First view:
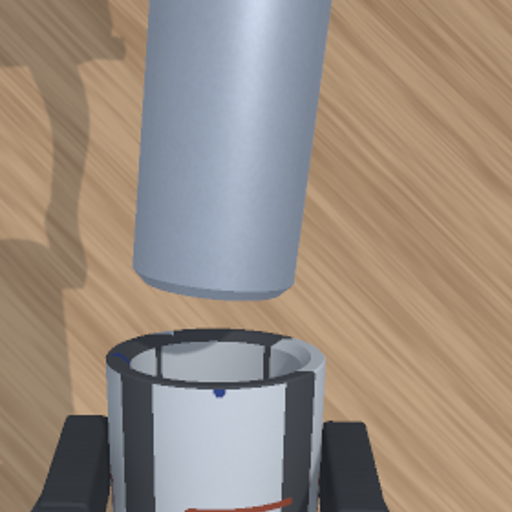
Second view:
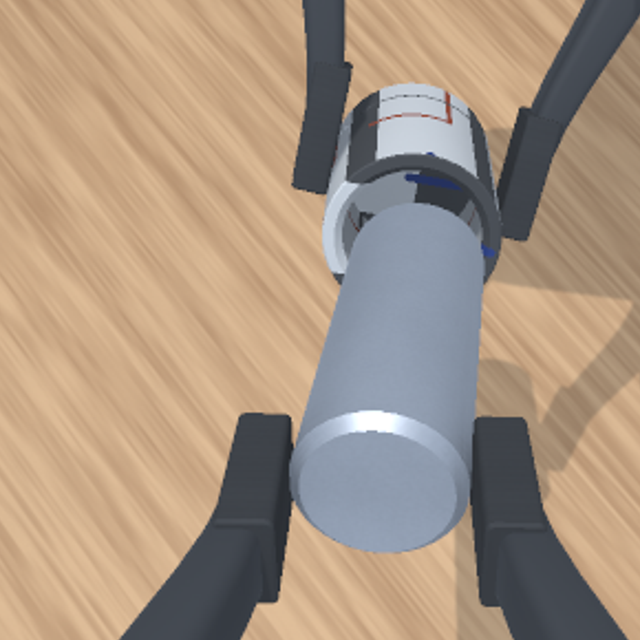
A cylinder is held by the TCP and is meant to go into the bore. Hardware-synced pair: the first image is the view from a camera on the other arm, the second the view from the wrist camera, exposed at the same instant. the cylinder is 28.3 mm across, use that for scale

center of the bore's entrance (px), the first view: (215, 353)
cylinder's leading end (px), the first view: (212, 285)
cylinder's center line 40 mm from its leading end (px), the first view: (237, 34)
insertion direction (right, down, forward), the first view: [-0.01, 0.93, 0.36]
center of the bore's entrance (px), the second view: (412, 241)
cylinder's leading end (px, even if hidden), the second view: (417, 261)
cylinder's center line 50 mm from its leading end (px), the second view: (394, 395)
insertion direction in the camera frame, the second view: [0.00, -0.64, 0.77]
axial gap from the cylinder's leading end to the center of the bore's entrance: 0.013 m
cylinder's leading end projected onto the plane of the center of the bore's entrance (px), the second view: (417, 233)
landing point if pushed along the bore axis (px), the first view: (211, 356)
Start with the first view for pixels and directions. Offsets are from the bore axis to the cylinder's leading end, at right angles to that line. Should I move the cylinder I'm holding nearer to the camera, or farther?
I should move it farther.
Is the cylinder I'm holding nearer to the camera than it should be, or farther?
It's nearer than it should be.
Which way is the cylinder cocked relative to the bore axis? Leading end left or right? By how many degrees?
left, 5°
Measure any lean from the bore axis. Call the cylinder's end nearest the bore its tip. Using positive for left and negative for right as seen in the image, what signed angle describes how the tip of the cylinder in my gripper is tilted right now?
5°
